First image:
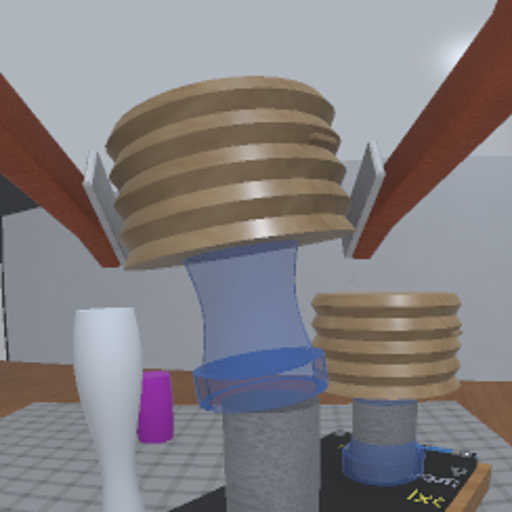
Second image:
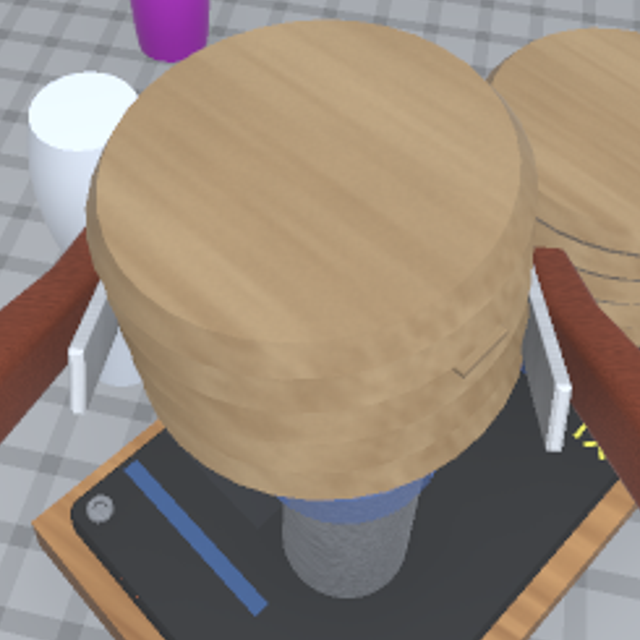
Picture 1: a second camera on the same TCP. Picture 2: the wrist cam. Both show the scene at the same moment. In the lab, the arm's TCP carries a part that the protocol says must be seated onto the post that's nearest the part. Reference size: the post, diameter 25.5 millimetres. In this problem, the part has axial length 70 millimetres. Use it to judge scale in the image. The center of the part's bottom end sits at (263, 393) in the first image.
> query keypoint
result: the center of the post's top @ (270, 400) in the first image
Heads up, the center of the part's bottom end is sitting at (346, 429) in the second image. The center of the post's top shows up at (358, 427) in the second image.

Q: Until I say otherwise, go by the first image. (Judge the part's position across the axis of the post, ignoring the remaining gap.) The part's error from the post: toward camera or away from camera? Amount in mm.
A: Toward camera, 2 mm.
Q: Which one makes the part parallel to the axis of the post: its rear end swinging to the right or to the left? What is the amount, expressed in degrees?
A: 7° right
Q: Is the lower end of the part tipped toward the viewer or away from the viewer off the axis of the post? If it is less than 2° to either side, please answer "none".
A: none
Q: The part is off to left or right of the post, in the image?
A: Left
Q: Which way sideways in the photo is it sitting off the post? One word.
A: left
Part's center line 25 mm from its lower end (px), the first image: (247, 295)
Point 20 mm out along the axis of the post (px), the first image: (269, 322)
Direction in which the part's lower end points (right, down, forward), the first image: [0.16, 0.98, 0.14]
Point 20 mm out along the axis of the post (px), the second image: (365, 367)
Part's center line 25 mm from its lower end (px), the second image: (334, 351)
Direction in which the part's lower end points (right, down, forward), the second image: [0.11, 0.70, 0.71]
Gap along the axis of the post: 0.2 cm
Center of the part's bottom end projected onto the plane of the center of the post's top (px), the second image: (346, 435)
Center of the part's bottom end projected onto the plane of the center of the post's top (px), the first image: (263, 402)
